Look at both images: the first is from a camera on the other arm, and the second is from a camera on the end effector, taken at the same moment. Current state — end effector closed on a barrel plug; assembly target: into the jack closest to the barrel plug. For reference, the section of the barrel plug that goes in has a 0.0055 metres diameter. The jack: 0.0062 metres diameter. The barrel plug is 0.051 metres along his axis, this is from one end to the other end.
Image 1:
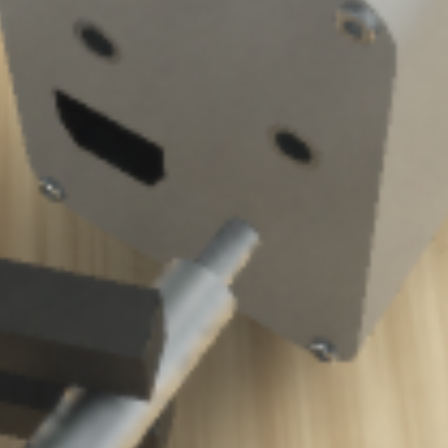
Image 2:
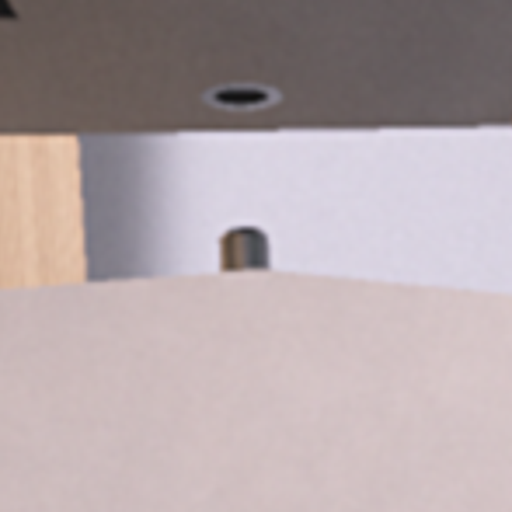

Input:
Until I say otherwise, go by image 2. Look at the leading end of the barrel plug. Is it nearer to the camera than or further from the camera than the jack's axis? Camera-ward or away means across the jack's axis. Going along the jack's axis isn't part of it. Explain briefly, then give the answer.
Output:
Image 2: leading end at (243, 230), jack at (241, 96)
Image 1: leading end at (245, 228), jack at (293, 146)
Let g be the gap along the axis, d the offset away from image 2's camera, and s the offset to the right in image 2
s ≈ 0.1 mm
In image 2 it looks 14.6 mm out along the axis: 0.95 g + 0.32 d = 14.6
In image 1 it looks 1.4 mm across the axis (right is positive): 0.96 d - 0.28 s = 1.4
Solving: g = 14.9 mm, d = 1.5 mm
Final answer: further
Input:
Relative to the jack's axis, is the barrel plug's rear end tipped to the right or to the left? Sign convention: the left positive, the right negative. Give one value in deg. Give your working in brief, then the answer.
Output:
Leading end at (243, 230)
10 mm back along its center line: (248, 324)
If it were straight, that would be at (243, 324)
The difference has a component of 5.1 px to the right
At about 9.46 px/mm, that's 5.1 / 9.46 = 0.5 mm
Its rear end leans asin(0.5 / 10) = 3° that way, so its leading end points to the left
Final answer: -3
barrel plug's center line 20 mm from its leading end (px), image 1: (163, 337)
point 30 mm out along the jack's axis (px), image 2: (243, 373)
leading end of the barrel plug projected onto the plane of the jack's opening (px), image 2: (242, 100)
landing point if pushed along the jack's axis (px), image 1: (302, 151)
